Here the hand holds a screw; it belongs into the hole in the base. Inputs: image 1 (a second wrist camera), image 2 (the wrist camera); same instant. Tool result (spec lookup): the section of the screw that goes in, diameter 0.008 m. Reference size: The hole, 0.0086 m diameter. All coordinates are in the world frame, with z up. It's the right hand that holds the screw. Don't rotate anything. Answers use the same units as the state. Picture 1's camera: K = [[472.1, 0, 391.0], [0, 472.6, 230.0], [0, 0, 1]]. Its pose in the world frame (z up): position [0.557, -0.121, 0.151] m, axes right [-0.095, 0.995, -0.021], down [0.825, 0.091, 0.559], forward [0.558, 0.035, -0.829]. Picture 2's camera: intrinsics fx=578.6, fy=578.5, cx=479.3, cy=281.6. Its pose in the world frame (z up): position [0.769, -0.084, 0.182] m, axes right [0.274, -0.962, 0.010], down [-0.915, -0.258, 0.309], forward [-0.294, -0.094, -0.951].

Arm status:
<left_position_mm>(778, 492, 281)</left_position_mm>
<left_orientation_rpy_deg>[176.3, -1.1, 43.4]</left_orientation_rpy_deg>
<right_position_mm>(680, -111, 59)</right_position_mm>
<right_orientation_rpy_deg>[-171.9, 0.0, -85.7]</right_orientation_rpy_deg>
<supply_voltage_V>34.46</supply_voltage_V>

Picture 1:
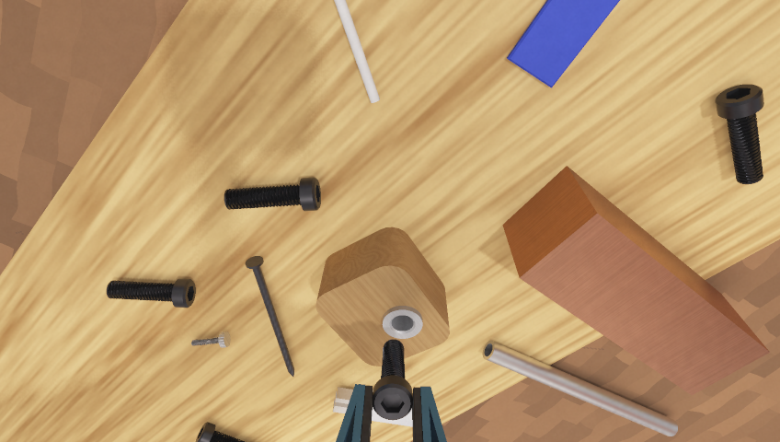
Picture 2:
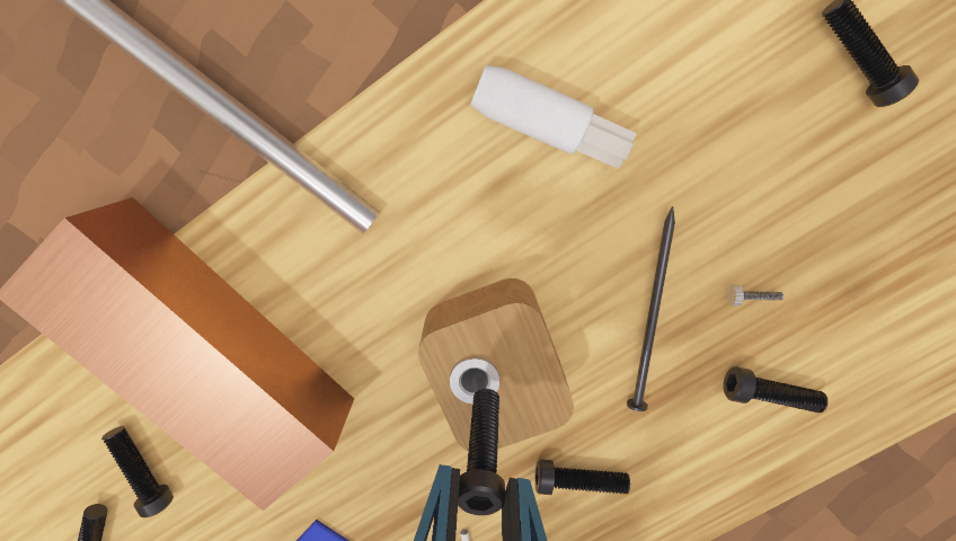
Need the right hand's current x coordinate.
680
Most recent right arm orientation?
[-171.9, 0.0, -85.7]
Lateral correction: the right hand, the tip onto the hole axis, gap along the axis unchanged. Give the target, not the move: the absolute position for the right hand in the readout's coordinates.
(678, -108, 59)
